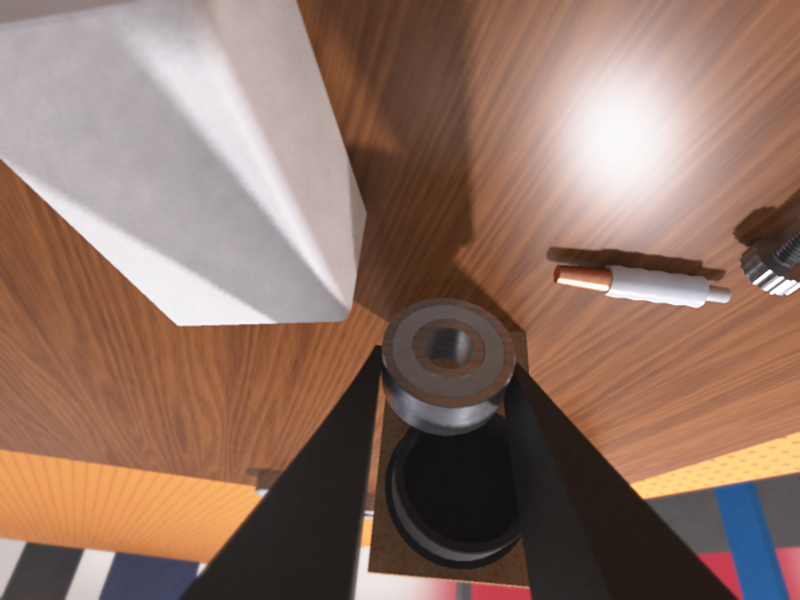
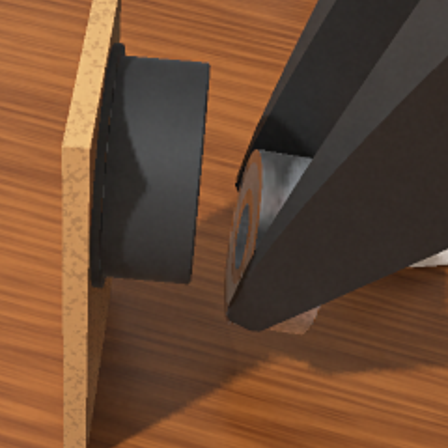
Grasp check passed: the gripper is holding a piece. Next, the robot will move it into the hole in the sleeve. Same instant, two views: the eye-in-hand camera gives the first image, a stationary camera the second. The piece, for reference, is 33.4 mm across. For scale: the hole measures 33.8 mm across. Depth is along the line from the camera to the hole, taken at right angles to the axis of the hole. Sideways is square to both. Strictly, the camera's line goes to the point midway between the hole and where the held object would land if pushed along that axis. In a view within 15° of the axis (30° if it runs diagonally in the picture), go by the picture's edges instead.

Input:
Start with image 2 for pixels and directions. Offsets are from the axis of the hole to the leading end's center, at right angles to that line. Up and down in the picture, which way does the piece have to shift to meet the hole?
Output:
Up
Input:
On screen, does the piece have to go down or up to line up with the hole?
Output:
Up
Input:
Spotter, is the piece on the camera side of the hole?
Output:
No
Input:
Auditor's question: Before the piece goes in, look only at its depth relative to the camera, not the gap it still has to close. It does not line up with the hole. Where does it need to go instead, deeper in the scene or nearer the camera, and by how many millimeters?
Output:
Nearer the camera, 21.0 mm
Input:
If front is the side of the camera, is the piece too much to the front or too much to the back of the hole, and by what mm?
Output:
Too much to the back, 21.0 mm.
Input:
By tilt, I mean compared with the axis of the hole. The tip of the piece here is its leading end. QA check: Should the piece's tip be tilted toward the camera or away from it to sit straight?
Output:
The tip should be tilted 6° away from the camera.
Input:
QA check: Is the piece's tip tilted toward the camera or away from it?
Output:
The tip is tilted 6° toward the camera.
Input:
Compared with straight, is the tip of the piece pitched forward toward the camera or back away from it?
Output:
The tip is pitched forward toward the camera.
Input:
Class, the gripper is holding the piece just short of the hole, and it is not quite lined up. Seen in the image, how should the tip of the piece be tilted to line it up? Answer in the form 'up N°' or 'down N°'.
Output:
down 4°
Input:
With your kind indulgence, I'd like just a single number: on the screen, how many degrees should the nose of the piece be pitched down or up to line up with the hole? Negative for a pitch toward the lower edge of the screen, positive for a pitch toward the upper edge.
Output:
-4°
